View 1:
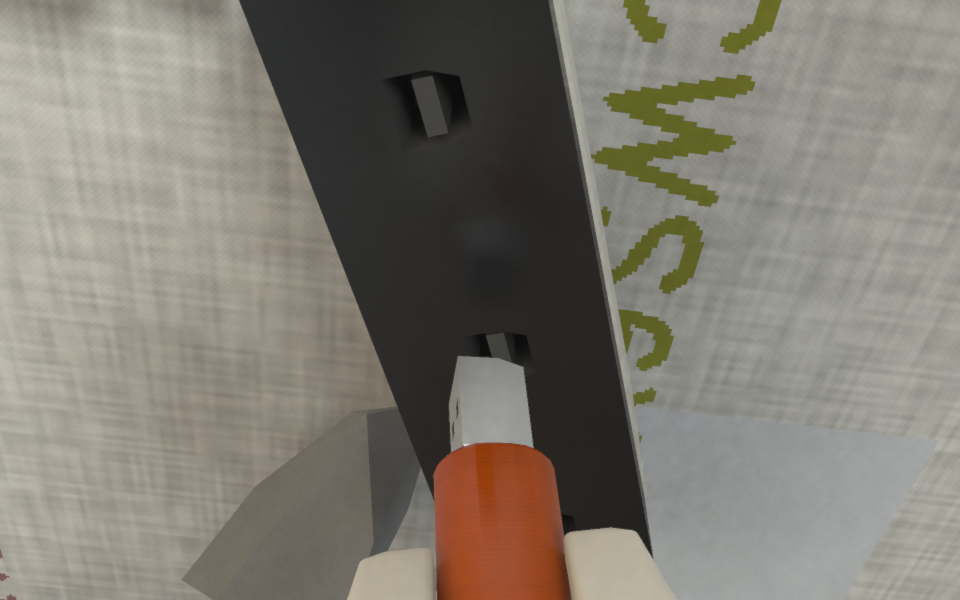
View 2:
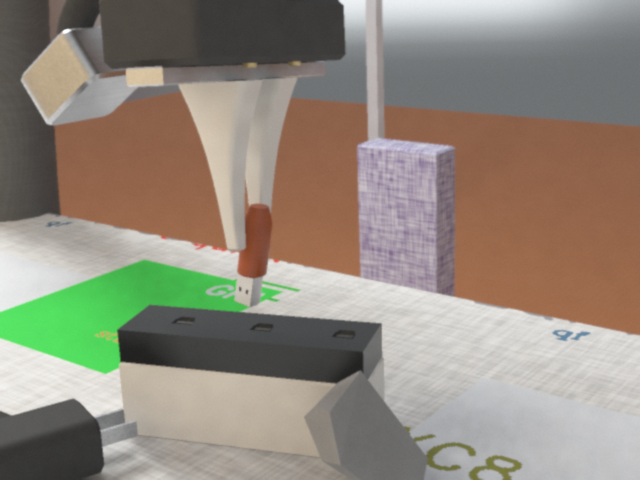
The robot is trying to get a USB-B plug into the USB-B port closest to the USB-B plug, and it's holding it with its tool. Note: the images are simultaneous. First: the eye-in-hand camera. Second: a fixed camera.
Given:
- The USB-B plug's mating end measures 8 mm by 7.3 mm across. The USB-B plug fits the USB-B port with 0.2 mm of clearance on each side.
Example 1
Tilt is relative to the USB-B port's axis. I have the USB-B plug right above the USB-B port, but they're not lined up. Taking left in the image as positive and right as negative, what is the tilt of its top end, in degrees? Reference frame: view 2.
-9.4°

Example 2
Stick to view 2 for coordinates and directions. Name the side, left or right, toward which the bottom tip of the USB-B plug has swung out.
left

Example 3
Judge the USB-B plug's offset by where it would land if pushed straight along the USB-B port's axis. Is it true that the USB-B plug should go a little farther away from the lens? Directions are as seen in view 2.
No

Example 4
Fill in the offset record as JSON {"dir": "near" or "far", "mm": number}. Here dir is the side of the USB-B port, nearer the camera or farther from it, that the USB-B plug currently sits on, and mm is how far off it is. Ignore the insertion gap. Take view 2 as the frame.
{"dir": "far", "mm": 1.8}

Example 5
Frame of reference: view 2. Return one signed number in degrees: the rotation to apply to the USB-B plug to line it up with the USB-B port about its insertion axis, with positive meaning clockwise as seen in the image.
-21.3

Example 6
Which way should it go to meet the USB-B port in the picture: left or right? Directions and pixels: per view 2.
Right
